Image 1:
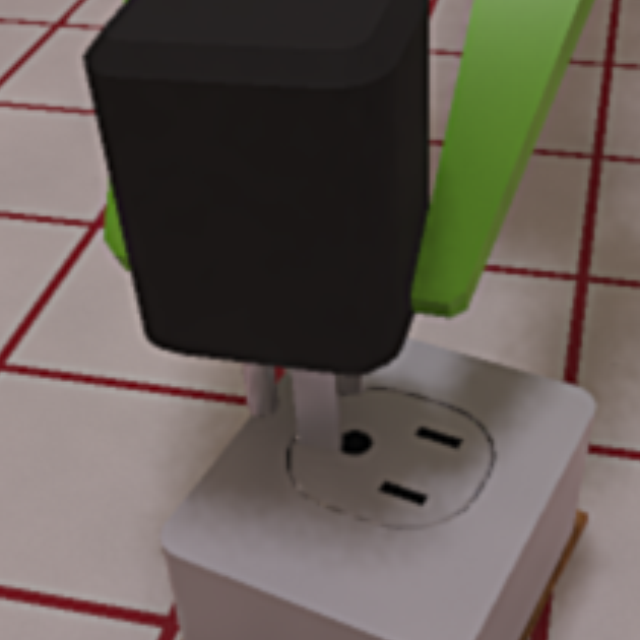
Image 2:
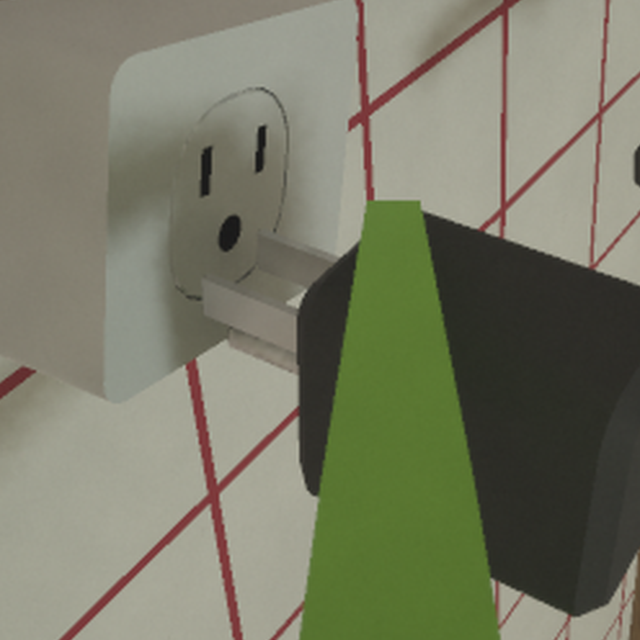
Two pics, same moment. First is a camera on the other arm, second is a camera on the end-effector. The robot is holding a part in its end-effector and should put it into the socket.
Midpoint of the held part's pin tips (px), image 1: (300, 413)
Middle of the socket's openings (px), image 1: (389, 454)
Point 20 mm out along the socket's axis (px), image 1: (390, 350)
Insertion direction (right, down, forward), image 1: [0.06, 0.68, 0.73]
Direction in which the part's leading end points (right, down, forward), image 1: [0.09, 0.69, 0.72]
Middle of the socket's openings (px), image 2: (232, 194)
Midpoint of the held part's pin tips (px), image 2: (233, 298)
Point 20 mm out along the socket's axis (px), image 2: (355, 233)
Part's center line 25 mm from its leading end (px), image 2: (383, 359)
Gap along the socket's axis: 2 mm
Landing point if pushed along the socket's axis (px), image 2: (223, 295)
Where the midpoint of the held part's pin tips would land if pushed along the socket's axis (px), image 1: (300, 421)

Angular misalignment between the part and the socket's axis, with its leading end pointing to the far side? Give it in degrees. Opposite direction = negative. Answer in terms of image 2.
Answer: -1

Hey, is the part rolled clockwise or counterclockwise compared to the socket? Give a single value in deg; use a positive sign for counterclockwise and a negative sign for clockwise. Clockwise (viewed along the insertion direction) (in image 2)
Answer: 12

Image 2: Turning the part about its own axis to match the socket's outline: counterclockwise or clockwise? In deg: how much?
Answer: Clockwise, 12°

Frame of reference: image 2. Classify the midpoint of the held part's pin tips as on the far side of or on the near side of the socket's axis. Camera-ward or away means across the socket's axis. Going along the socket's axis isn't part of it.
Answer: Far side

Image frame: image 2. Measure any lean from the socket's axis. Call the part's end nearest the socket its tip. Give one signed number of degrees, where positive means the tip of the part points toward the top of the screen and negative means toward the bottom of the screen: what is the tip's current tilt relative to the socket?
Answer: 2

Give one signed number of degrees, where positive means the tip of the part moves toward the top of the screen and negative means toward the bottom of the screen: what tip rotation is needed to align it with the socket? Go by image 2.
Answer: -2

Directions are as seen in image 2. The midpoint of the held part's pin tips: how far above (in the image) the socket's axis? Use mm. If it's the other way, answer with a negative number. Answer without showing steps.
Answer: -14

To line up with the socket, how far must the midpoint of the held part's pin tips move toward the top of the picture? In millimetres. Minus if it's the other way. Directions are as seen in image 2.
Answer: 14
